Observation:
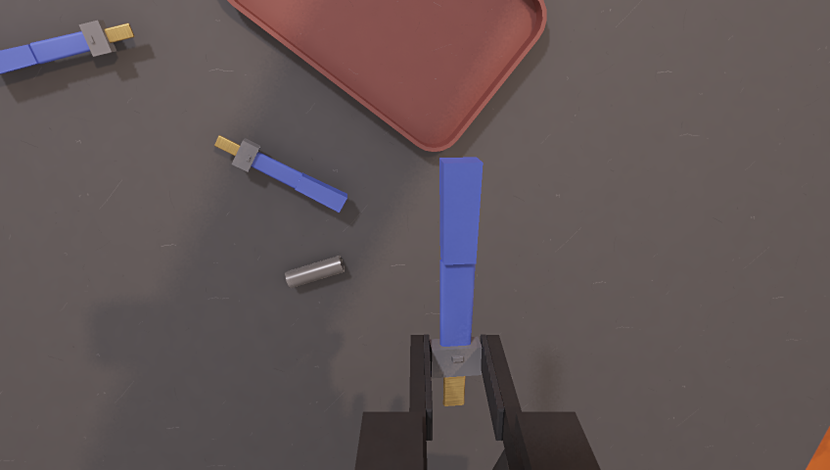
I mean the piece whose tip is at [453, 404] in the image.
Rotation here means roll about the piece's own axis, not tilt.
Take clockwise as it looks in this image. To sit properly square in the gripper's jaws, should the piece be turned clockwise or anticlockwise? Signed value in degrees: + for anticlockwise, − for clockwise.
-6
